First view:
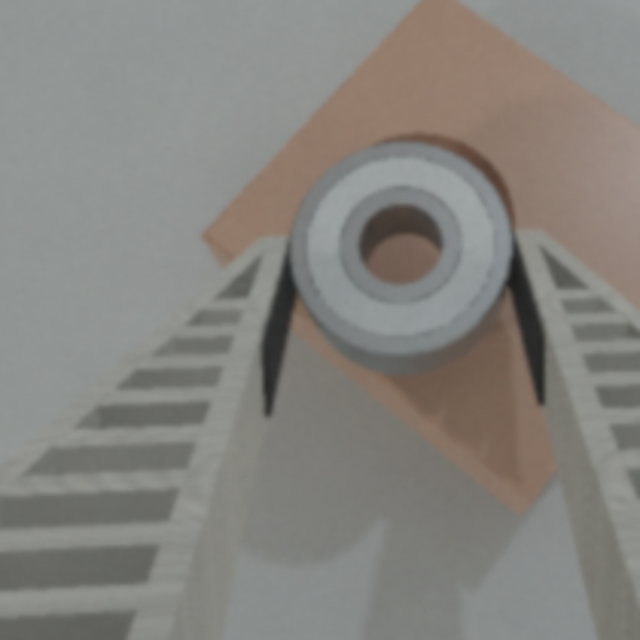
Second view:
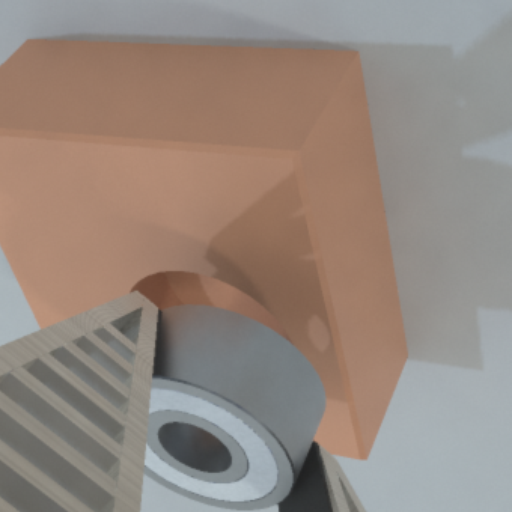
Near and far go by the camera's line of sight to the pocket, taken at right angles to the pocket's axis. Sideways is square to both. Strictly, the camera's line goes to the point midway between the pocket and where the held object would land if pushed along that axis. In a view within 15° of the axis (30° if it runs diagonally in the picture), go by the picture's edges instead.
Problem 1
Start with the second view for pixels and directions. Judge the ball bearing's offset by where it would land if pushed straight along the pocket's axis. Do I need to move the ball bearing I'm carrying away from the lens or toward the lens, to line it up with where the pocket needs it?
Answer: I need to move it away from the lens.
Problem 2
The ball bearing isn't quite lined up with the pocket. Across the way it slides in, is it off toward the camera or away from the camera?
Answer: toward
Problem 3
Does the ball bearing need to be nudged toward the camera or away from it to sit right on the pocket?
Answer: Away from it
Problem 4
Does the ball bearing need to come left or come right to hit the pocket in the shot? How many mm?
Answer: Left, 5.9 mm
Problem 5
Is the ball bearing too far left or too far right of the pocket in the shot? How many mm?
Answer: Right, 5.9 mm
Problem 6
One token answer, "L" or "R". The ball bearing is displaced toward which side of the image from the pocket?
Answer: R
